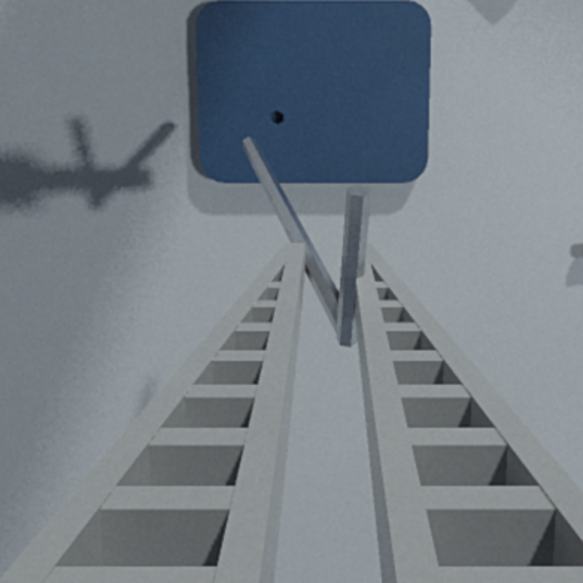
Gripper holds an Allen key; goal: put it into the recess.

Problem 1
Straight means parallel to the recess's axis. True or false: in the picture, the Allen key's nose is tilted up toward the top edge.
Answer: True
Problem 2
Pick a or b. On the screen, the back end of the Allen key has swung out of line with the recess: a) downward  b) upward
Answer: a
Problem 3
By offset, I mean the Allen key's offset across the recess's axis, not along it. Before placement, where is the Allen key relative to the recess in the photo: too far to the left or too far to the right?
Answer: It's too far to the left.
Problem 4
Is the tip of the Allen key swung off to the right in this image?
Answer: No.
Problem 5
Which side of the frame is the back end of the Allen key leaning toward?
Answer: Right
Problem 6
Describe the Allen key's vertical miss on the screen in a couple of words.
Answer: Too far down
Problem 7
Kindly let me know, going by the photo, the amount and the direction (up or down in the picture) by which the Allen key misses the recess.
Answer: Down, 3.5 mm
